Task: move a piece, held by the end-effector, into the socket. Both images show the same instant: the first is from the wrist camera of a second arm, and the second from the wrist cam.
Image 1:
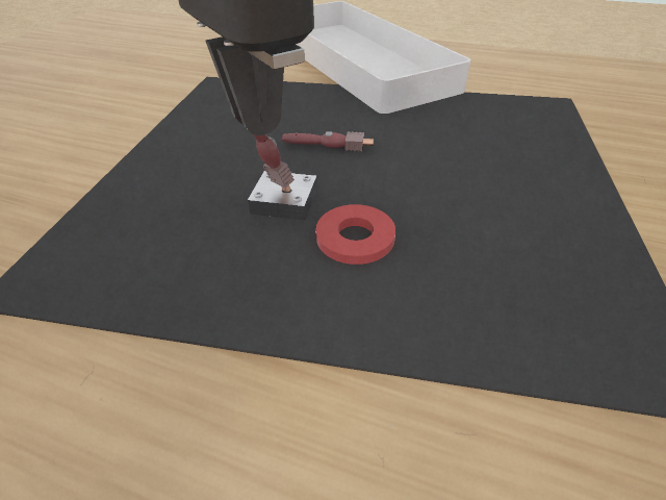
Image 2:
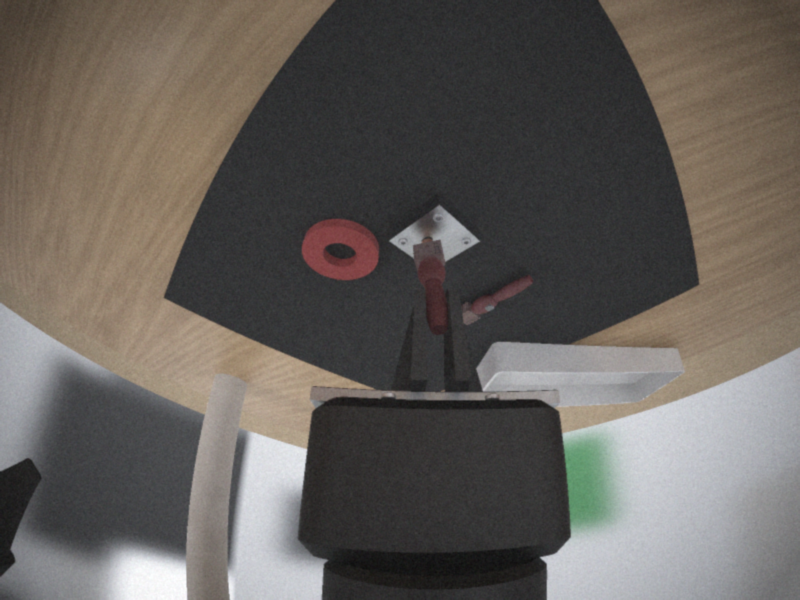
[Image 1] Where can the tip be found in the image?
[286, 189]
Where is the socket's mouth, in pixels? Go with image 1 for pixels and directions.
[286, 190]
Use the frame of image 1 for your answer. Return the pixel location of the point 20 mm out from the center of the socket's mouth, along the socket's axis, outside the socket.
[283, 163]
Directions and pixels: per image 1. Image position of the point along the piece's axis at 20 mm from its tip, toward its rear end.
[275, 165]
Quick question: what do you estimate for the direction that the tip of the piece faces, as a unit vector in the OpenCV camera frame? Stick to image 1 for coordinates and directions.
[0.27, 0.62, 0.74]
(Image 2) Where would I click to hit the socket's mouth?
[427, 240]
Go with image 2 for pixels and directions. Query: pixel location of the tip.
[427, 242]
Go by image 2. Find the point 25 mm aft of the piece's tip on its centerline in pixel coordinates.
[430, 265]
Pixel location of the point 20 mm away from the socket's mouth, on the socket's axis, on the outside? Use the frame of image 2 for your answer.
[427, 267]
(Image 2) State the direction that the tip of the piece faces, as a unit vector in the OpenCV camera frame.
[0.00, -0.62, 0.79]
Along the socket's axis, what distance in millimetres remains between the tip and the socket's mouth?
0.8 mm
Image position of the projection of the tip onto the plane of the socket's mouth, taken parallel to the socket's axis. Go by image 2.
[427, 241]
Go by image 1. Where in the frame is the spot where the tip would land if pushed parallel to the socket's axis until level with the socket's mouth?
[286, 190]
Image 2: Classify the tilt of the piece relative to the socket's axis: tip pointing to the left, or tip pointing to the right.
left
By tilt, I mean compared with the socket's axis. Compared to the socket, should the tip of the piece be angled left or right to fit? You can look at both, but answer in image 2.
Right.
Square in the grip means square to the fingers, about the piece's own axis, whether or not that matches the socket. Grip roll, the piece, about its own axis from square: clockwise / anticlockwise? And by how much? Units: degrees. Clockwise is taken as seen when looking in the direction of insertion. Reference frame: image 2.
Unclear from this view: somewhere between 4° clockwise and 24° anticlockwise. I'd look again from closer, or from another side.
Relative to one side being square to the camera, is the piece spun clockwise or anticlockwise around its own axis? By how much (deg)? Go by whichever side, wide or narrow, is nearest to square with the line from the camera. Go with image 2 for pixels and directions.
Hard to tell from this view: probably between 0° and 30° anticlockwise. I'd look again from closer, or from another side.
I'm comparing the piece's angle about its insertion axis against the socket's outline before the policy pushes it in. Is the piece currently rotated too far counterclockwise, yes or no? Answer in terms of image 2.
No.
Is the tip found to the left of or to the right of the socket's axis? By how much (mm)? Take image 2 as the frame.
0.1 mm right
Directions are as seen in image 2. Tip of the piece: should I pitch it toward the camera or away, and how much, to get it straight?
Toward, 16°
